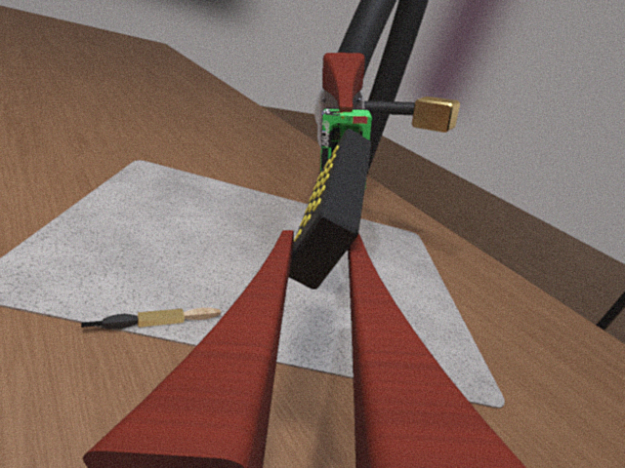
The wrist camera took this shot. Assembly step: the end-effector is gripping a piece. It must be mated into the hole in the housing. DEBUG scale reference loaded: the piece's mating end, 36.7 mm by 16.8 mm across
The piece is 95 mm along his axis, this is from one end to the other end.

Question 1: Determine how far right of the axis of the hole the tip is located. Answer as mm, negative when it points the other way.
-1
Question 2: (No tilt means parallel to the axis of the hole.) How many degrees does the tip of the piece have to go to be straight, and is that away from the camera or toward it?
4.5°, away from the camera
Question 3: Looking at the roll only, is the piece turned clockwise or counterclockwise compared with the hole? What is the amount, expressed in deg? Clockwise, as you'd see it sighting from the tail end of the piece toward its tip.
Clockwise, 27.0°
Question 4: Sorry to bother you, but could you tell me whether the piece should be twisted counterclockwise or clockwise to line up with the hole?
Counterclockwise
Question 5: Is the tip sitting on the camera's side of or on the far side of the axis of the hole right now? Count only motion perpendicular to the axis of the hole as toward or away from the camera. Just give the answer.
Camera's side
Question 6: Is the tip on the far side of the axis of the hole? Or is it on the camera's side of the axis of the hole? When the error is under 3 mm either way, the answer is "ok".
Camera's side
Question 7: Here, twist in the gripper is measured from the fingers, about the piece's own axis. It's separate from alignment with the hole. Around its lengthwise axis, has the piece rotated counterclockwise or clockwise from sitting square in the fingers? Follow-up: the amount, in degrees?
Clockwise, 25.8°
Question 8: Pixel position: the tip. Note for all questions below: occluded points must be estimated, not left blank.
(344, 159)
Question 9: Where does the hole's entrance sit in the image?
(344, 154)
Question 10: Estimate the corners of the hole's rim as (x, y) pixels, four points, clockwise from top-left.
(332, 125), (360, 126), (356, 182), (329, 181)
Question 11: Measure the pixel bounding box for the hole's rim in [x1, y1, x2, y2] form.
[329, 125, 360, 182]
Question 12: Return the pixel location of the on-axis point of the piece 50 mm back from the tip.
(333, 200)
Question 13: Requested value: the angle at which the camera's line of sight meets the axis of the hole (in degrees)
16.8°
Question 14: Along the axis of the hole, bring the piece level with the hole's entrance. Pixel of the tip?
(342, 146)
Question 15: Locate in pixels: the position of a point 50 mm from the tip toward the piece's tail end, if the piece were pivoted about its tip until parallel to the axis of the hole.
(347, 191)
